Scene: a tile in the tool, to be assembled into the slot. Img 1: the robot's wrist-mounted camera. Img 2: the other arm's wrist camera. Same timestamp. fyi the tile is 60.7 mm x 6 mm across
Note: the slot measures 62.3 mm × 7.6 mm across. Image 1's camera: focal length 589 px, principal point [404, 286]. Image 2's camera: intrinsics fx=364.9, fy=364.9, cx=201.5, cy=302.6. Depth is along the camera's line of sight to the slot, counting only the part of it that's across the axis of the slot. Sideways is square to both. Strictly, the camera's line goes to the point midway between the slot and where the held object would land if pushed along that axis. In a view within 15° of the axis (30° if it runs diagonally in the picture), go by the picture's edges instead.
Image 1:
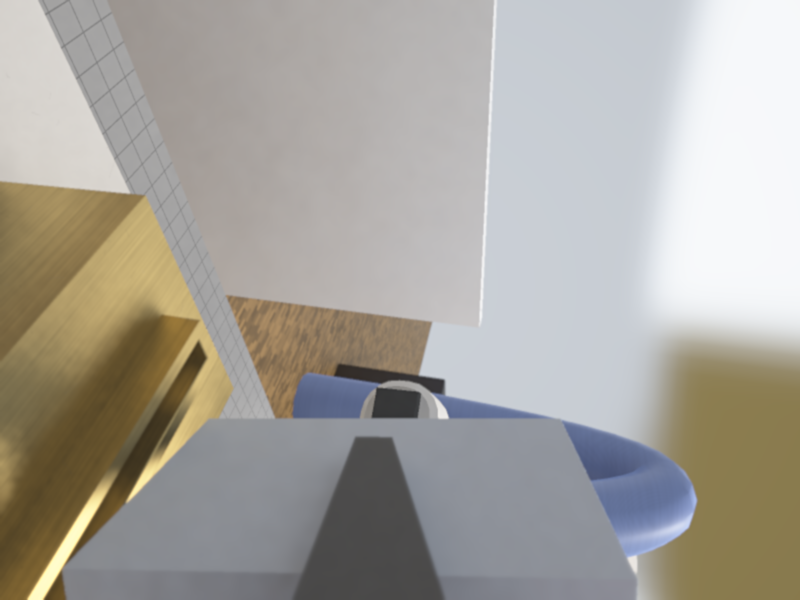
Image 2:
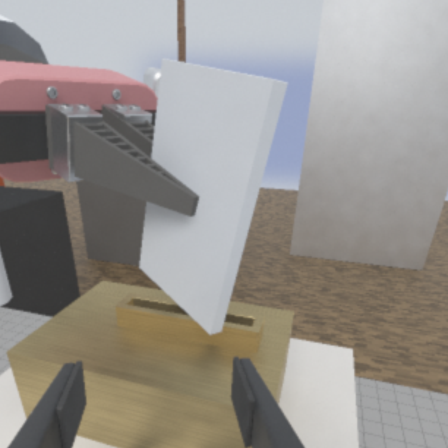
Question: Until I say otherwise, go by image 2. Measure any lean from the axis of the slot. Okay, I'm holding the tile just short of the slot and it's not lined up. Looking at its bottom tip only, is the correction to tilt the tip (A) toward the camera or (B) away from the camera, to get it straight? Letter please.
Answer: A
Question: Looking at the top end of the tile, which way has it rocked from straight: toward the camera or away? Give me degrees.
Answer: Toward the camera, 4°
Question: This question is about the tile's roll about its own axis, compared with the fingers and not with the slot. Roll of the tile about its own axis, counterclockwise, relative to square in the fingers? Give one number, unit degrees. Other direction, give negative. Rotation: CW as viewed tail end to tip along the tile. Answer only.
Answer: -10
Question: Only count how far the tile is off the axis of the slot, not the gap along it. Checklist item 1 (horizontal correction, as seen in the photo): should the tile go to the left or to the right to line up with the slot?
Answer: Right
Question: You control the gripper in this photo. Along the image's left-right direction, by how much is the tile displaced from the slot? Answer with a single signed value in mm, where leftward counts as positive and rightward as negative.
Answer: +5.6 mm
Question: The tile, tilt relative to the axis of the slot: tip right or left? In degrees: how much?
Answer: 10 degrees left
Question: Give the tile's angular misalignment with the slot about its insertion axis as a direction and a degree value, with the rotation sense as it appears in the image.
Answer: clockwise 35 deg
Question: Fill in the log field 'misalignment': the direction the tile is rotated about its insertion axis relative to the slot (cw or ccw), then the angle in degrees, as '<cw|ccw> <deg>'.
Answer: cw 35
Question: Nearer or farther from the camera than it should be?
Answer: farther
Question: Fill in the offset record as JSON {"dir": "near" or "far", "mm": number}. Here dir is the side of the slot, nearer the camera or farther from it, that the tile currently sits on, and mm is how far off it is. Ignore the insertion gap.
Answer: {"dir": "far", "mm": 1.9}
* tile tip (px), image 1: [153, 488]
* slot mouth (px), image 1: [140, 457]
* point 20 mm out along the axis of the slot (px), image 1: [222, 473]
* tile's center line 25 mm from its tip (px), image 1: [268, 489]
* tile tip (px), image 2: [176, 296]
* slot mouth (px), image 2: [188, 310]
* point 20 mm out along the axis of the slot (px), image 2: [188, 271]
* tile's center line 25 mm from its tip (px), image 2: [184, 247]
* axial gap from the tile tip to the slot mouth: 6.7 mm
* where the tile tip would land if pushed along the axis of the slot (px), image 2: [176, 309]
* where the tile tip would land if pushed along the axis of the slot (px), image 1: [126, 482]
